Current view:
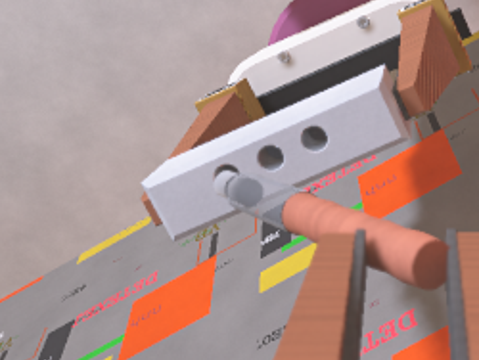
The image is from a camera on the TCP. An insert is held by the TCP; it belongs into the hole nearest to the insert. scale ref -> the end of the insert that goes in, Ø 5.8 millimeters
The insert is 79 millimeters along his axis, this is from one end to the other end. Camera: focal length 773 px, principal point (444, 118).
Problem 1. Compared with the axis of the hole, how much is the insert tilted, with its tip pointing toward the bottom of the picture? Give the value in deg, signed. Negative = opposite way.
5

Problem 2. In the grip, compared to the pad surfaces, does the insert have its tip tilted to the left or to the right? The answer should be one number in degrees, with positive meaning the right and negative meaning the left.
-34

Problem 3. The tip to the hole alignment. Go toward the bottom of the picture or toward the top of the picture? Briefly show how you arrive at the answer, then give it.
Tip at (226, 183), hole at (227, 177)
Gap along the axis ≈ 10.0 mm
Pushed straight in, it lands at (236, 170)
Its miss has a component of 6.2 px toward the top of the picture
Scale that way ≈ 4.08 px/mm
Offset = 6.2 / 4.08 = 1.5 mm
So: down
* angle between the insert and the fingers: 39°
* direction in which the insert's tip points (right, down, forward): [-0.60, -0.08, 0.80]
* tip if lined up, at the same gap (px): (217, 190)
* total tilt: 35°
